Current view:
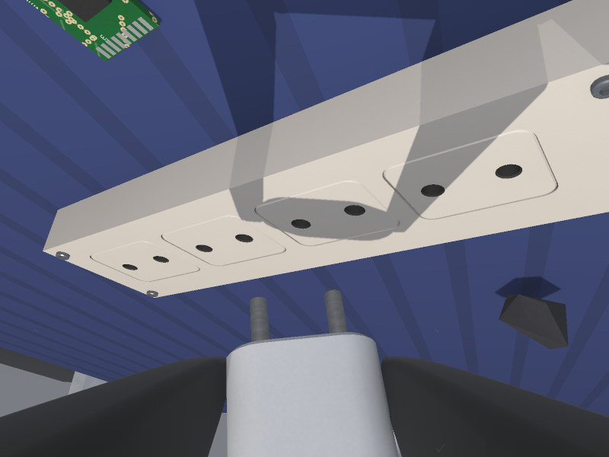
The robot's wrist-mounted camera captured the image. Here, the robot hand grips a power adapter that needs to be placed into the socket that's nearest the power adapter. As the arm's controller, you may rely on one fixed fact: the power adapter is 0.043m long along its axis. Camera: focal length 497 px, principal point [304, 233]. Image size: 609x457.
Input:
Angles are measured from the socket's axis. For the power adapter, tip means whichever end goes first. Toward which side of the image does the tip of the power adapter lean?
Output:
Left

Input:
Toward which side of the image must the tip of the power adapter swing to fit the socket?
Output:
Right

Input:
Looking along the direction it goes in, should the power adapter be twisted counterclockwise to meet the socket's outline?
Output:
Yes.

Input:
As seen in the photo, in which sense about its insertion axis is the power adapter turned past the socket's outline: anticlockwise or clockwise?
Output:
clockwise

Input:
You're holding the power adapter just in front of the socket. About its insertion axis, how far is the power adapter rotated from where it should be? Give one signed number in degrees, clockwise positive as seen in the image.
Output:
+35°

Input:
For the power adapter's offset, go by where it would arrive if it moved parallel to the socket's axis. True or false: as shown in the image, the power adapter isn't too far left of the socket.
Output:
False

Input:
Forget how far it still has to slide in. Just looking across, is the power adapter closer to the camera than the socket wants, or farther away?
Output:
closer

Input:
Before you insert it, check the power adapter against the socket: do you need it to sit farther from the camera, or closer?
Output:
Farther

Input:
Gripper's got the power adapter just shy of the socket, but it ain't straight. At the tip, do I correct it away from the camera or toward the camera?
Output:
Toward

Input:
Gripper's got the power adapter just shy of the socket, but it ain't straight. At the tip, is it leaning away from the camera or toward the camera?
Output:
Away
